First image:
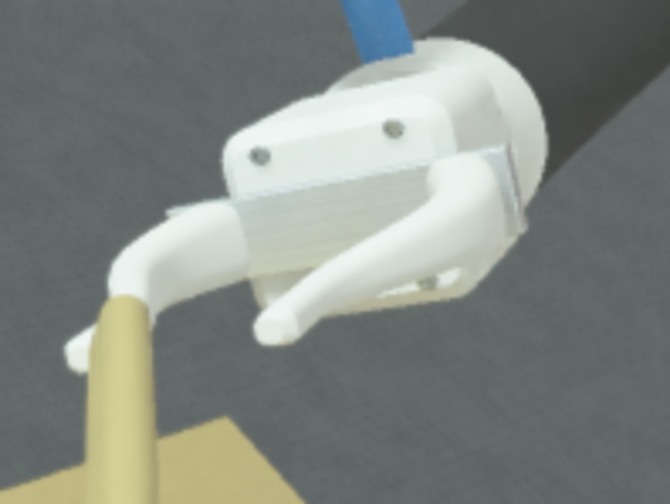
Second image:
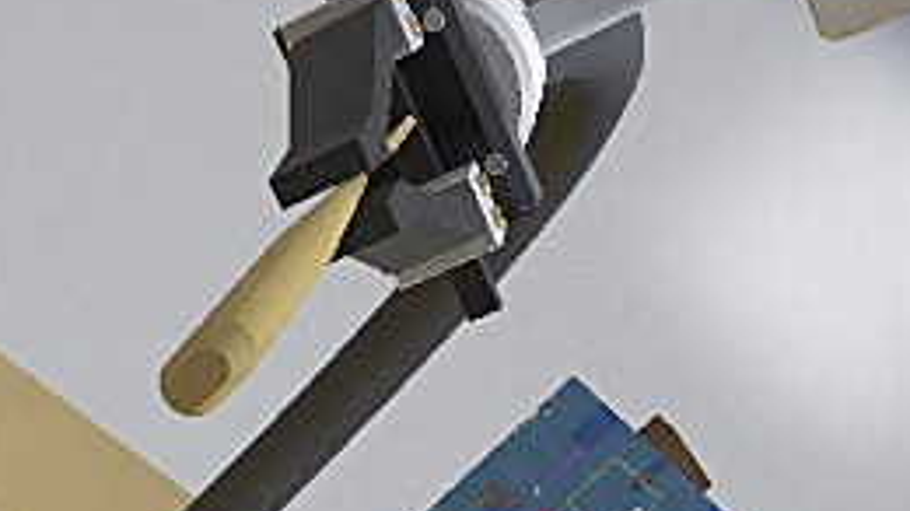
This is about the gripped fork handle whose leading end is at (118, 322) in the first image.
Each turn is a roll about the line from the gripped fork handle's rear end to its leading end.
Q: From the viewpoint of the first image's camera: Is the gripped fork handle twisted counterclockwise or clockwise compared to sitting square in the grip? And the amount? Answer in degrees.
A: 19° clockwise
